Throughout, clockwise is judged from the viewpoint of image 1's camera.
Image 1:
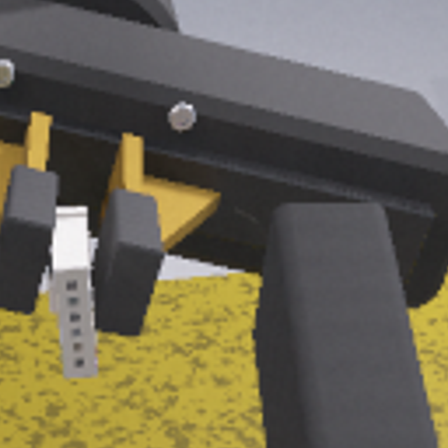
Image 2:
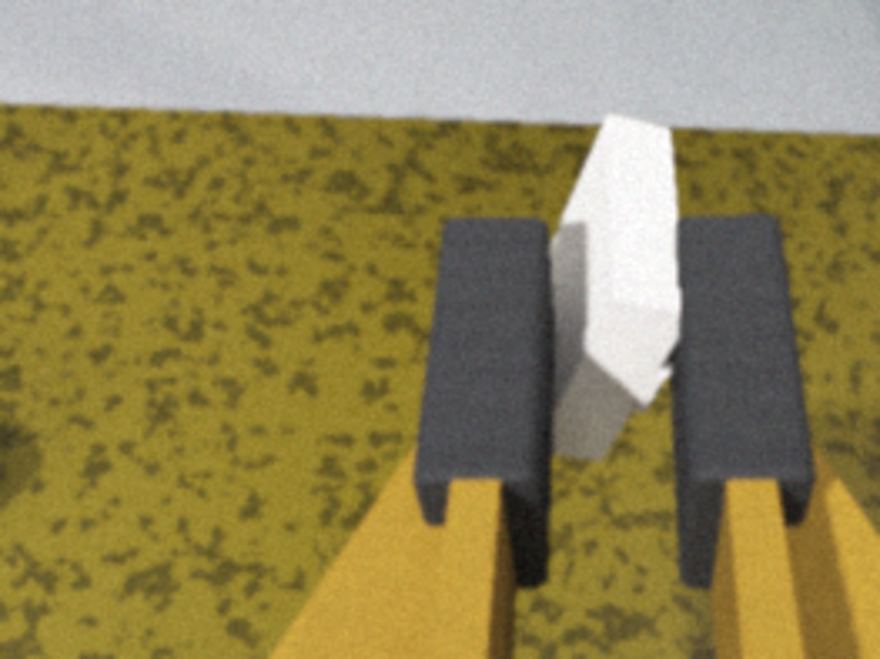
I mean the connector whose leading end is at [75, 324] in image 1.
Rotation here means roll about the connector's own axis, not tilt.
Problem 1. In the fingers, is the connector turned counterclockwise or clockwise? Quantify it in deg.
counterclockwise, 19°
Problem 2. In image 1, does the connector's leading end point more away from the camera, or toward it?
toward
